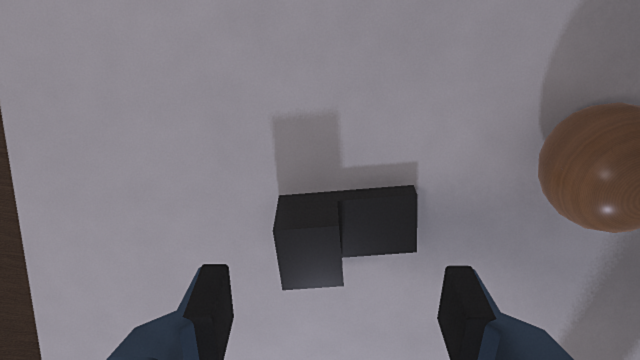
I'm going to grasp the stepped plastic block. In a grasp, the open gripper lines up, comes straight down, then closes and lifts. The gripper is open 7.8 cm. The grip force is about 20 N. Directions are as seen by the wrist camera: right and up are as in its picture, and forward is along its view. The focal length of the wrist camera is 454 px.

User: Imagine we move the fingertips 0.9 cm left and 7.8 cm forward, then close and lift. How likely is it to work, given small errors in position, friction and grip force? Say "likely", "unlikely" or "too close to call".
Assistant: too close to call
